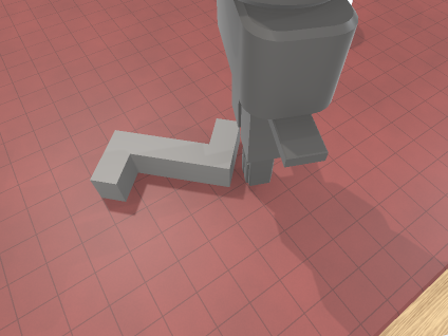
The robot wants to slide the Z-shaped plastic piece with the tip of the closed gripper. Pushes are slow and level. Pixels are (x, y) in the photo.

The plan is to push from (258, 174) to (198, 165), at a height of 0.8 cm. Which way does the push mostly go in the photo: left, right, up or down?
left

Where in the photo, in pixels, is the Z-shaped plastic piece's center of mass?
(172, 158)

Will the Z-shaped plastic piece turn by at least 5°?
No.
